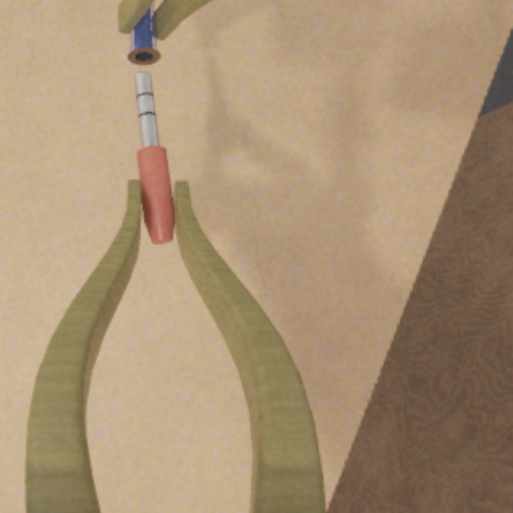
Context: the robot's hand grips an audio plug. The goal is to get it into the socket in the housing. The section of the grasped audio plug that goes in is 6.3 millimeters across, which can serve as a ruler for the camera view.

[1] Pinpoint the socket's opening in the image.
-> [144, 56]

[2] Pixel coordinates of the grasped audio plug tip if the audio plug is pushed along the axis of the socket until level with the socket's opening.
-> [140, 52]

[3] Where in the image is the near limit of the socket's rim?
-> [144, 52]

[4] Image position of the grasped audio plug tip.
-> [142, 74]

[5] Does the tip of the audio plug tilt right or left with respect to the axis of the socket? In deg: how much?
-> 3° left

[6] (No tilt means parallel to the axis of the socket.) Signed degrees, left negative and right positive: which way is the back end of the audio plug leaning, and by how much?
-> +3°

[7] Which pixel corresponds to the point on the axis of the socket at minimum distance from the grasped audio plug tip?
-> [145, 78]

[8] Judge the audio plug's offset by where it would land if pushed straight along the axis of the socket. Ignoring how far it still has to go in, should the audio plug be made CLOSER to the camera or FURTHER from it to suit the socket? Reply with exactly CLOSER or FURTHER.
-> FURTHER

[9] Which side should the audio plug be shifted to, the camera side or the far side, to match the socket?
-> The far side, 3.0 mm.

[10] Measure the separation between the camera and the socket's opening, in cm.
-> 20.3 cm

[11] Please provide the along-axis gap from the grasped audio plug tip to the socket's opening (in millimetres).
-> 8.6

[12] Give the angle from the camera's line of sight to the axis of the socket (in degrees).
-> 60

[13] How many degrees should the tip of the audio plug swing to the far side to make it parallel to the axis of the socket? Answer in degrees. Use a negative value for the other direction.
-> -3

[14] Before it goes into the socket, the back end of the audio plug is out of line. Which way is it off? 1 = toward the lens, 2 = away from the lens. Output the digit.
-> 1

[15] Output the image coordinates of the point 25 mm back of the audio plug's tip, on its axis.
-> [149, 138]

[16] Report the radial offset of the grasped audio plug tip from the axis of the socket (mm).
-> 3.2
